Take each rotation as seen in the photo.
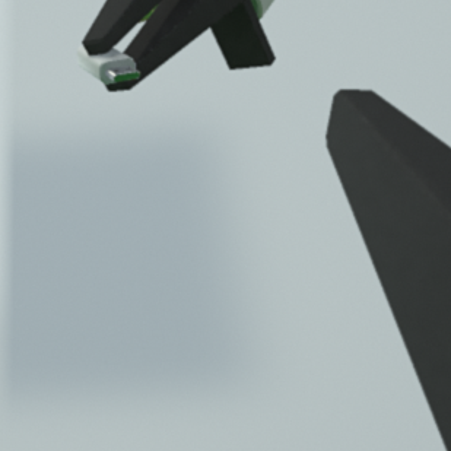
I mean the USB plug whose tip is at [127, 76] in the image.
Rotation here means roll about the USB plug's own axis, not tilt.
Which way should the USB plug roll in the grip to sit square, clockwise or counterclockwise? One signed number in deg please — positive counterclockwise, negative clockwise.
24

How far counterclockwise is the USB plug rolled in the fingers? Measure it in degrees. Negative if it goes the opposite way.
-24
